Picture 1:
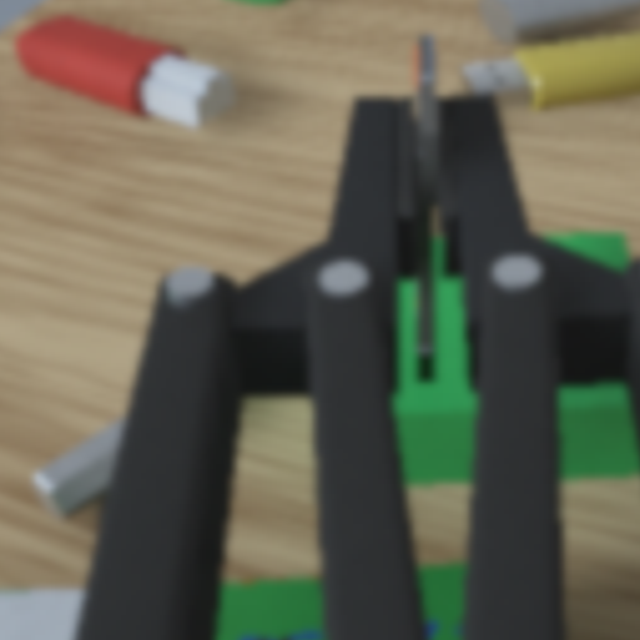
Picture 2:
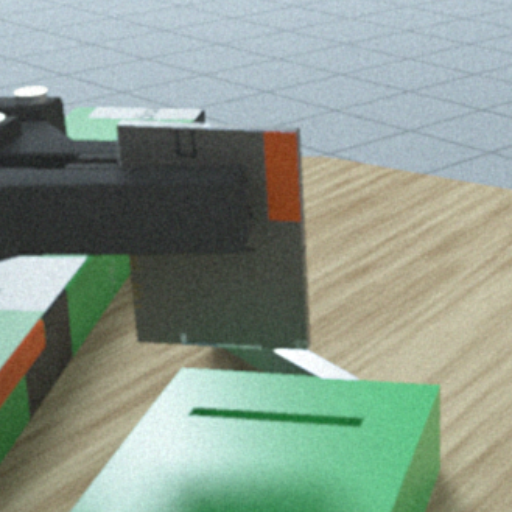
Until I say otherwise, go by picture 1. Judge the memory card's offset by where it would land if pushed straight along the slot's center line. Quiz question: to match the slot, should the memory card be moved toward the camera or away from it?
Away from it
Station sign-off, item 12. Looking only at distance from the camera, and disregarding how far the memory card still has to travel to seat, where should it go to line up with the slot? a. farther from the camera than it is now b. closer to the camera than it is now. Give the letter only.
a
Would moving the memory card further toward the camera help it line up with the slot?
No
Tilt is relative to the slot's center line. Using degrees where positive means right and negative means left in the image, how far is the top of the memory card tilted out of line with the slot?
3°
